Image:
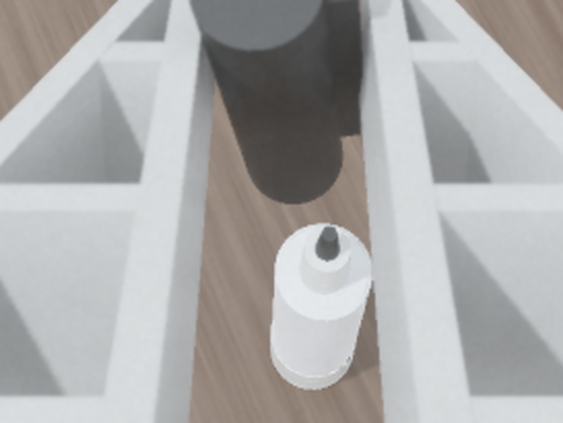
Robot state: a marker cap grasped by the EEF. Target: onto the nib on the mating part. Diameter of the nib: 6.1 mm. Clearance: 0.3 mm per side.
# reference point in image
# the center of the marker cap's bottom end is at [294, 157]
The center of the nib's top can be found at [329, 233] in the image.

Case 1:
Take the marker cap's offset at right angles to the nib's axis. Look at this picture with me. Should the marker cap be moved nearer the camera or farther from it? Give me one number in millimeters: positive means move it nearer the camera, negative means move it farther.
-0.8 mm
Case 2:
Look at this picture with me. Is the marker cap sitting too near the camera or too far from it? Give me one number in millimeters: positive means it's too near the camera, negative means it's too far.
+0.8 mm
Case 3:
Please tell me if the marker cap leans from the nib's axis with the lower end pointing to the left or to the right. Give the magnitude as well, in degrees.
Right, 5°
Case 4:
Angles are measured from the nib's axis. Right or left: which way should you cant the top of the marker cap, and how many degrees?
Right, 5 degrees
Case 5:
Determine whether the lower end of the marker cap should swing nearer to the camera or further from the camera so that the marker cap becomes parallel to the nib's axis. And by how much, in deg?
Nearer, 5°
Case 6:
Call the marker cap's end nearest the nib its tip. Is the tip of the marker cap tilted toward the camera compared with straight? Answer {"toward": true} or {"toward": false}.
{"toward": false}
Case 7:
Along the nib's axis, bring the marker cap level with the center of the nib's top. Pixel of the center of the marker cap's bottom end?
[288, 235]
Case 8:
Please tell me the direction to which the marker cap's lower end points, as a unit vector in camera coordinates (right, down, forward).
[0.07, 0.43, 0.90]
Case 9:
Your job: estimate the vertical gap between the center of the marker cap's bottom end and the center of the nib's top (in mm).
25.0 mm
